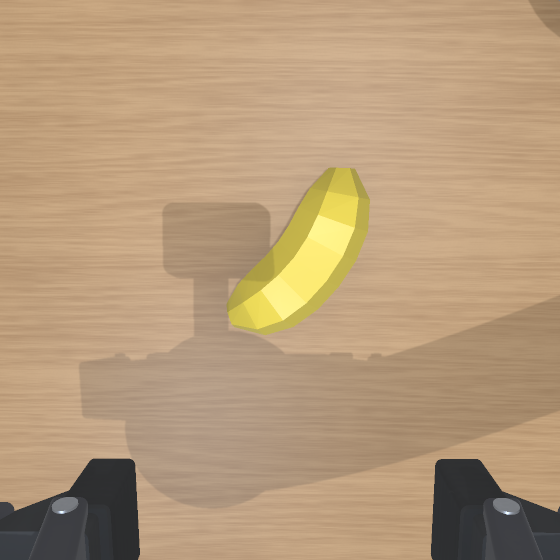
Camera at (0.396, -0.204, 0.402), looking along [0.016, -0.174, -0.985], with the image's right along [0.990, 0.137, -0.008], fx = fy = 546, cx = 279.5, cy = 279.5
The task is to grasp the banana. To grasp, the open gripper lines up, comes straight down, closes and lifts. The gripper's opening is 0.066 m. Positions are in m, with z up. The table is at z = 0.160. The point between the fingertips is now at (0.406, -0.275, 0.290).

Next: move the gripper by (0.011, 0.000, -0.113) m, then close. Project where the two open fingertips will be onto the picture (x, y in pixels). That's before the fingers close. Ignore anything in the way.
(234, 357) and (388, 356)

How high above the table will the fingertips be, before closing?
0.017 m

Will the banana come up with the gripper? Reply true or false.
false

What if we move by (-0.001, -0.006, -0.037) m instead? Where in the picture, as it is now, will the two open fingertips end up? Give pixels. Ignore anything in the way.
(167, 451) and (392, 452)

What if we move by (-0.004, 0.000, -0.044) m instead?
(164, 422) and (381, 422)

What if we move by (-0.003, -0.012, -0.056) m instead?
(171, 441) and (371, 441)

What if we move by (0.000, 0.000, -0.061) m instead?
(186, 402) and (383, 402)
